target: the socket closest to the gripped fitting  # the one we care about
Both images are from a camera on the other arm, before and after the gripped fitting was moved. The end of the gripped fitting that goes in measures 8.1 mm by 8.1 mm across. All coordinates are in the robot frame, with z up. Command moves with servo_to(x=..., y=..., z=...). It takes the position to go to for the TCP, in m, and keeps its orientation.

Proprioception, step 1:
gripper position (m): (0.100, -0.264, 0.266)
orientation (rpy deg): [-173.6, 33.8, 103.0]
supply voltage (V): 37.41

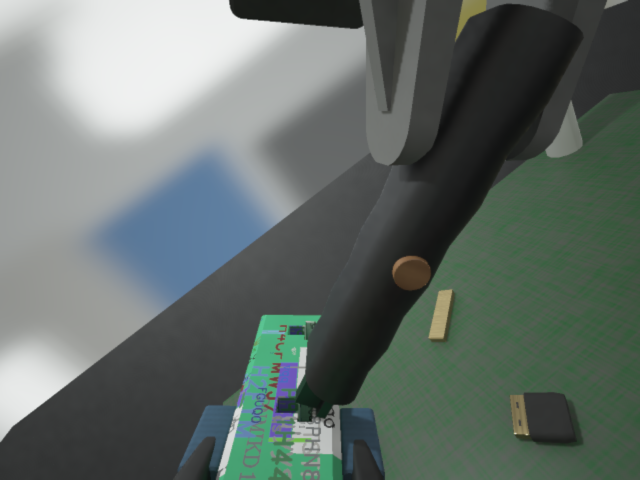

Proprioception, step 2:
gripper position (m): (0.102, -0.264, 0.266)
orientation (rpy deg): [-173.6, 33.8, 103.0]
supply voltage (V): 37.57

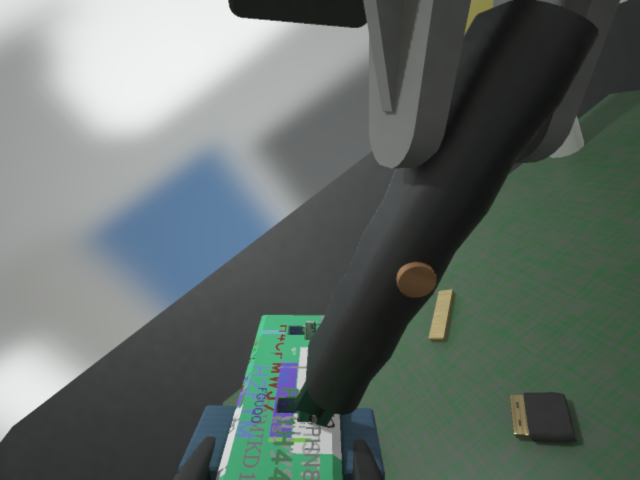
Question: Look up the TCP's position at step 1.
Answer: (0.100, -0.264, 0.266)

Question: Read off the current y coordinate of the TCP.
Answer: -0.264 m

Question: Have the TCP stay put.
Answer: servo_to(x=0.102, y=-0.264, z=0.266)
